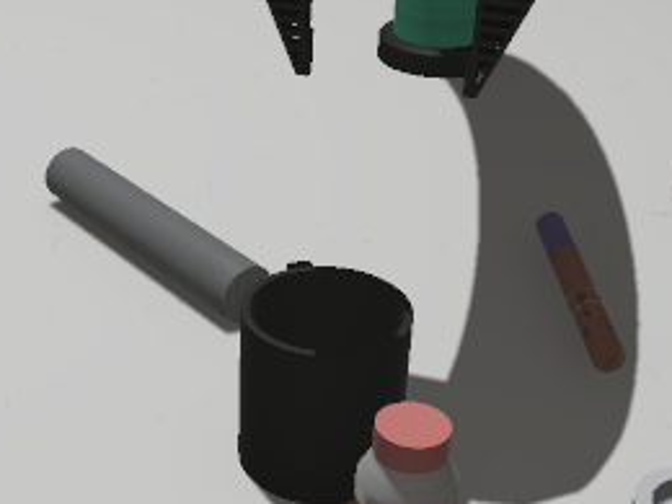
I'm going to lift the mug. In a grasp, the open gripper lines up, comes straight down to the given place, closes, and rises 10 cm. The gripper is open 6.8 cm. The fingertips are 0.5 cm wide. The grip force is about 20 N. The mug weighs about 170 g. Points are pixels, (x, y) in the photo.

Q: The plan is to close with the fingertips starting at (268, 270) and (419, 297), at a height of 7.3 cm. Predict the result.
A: A finger catches its edge, and pushes it aside.
